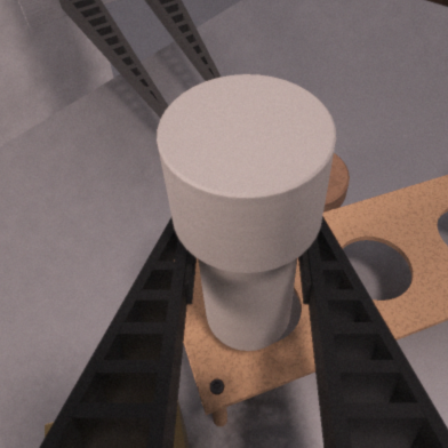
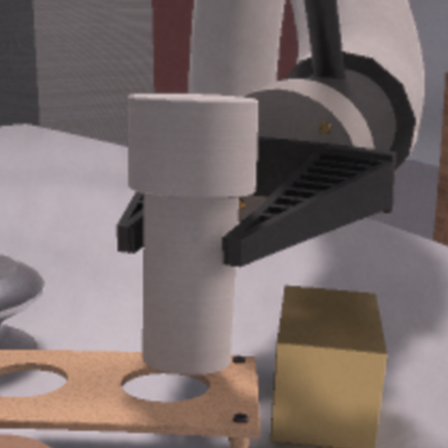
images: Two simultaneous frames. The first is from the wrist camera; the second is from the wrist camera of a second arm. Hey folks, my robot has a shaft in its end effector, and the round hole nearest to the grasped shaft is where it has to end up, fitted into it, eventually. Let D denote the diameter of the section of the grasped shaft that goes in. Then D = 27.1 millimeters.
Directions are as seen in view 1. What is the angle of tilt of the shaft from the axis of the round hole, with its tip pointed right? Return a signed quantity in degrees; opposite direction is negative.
1
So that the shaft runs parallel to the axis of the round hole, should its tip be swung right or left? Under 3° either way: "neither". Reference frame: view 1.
neither
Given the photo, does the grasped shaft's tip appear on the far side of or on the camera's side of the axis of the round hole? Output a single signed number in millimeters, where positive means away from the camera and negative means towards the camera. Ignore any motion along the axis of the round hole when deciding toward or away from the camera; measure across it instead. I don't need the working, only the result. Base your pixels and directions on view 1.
-5.5
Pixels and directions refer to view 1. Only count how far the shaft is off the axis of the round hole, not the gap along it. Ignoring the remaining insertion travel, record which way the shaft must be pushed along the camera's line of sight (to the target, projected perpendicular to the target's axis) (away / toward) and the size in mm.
Away, 5.5 mm
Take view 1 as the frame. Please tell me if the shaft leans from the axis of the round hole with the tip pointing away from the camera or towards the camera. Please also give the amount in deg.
2° away
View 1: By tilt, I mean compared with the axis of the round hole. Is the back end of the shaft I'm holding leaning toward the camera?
Yes.
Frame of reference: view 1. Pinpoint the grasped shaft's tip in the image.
(248, 309)
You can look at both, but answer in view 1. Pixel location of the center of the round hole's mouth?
(261, 305)
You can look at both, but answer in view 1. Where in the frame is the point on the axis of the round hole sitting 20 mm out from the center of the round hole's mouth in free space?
(262, 273)
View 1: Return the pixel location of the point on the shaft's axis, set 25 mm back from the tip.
(247, 268)
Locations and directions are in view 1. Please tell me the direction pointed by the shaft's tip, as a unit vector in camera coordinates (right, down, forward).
[0.01, 0.67, 0.74]
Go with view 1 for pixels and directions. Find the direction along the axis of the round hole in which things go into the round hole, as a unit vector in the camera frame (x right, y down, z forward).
[0.00, 0.70, 0.72]
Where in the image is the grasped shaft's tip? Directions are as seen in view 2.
(186, 358)
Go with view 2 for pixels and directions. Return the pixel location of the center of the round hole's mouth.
(165, 383)
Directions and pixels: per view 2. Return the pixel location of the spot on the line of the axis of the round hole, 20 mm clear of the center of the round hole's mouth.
(165, 321)
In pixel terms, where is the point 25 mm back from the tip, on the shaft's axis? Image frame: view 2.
(188, 279)
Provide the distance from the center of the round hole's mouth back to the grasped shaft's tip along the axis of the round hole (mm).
7.0
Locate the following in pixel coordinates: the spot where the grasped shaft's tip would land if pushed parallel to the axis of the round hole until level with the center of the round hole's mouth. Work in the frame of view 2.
(185, 379)
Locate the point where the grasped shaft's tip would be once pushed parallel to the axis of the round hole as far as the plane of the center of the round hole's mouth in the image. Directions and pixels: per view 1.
(248, 319)
